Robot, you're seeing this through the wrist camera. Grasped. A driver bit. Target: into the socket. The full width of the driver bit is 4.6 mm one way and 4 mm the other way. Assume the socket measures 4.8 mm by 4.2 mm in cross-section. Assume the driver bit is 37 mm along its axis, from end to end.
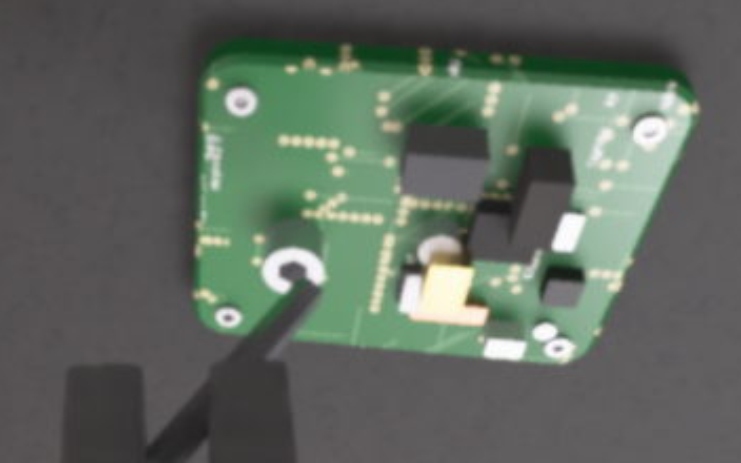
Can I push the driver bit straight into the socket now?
Not yet. Tilt the driver bit's tail end 26° to the right and 3° further from the camera, pivoting on its tip. Shift the driver bit 2.5 mm to the left and 4.3 mm further from the camera. Then slide it straight in.
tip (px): (309, 289)
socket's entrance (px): (292, 272)
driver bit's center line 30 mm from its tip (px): (184, 434)
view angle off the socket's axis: 43°

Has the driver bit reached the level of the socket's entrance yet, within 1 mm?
no
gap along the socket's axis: 7.9 mm
